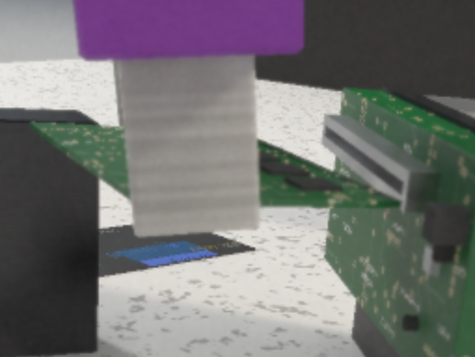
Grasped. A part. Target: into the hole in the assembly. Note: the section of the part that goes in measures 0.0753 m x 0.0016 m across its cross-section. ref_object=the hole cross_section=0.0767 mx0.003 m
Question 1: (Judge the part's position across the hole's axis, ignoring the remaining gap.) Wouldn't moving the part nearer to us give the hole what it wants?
No

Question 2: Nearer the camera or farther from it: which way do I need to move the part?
Farther from it.

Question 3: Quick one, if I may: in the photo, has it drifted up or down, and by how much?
Down, 3.0 mm

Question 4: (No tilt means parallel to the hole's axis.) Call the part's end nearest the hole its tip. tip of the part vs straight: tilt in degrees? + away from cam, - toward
+17°

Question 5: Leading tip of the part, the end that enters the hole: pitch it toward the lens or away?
Toward the lens
